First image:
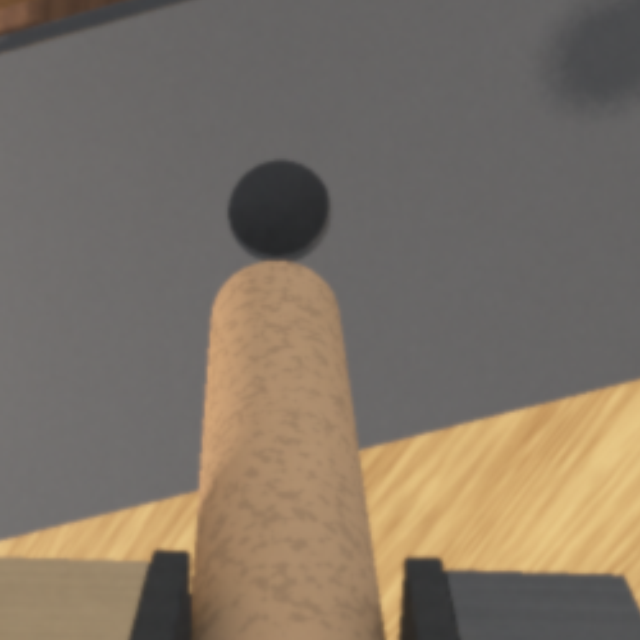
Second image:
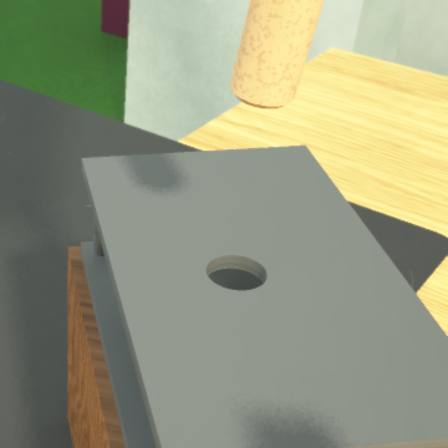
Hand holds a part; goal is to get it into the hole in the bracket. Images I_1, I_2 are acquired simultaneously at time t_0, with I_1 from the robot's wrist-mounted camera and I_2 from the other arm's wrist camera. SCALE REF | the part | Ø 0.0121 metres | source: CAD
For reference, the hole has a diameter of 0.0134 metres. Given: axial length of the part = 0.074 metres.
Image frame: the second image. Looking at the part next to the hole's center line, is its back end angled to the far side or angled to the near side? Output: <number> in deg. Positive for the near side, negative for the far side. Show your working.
If it were straight, the part would be seen about 67° from end-on
It's seen about 65° from end-on
Its back end leans 67 - 65 = 2° to the near side, so its tip points to the far side
So: 2
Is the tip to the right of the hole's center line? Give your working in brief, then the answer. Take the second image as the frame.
Tip at (260, 96), hole at (236, 272)
Gap along the axis ≈ 43.1 mm
Pushed straight in, it lands at (232, 280)
Its miss has a component of 2.8 px left
Scale that way ≈ 4.63 px/mm
Offset = 2.8 / 4.63 = 0.6 mm
So: No
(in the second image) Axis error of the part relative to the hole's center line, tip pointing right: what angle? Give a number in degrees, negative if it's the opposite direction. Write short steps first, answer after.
Tip at (260, 96)
10 mm back along its center line: (274, 45)
If it were straight, that would be at (268, 44)
The difference has a component of 6.1 px right
At about 5.69 px/mm, that's 6.1 / 5.69 = 1.1 mm
Its back end leans asin(1.1 / 10) = 6° that way, so its tip points left
So: -6
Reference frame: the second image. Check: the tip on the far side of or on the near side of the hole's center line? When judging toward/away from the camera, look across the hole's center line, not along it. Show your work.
The second image: tip at (260, 96), hole at (236, 272)
The first image: tip at (275, 315), hole at (279, 213)
Let g be the gap along the axis, d the offset away from the second image's camera, and s the offset to the right in the second image
s ≈ -0.6 mm
In the second image it looks 33.3 mm out along the axis: 0.82 g + 0.57 d = 33.3
In the first image it looks -2.9 mm across the axis (right is positive): 0.93 d - 0.37 s = -2.9
Solving: g = 42.9 mm, d = -3.4 mm
So: Near side
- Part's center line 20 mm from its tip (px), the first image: (278, 419)
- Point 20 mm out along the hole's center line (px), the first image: (291, 256)
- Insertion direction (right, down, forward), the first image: [-0.05, -0.46, 0.89]
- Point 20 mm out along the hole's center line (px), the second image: (248, 194)
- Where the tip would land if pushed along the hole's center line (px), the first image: (254, 205)
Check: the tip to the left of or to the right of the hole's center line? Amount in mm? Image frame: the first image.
Left, 3.3 mm
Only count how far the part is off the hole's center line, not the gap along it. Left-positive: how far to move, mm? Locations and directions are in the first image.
-3.3 mm
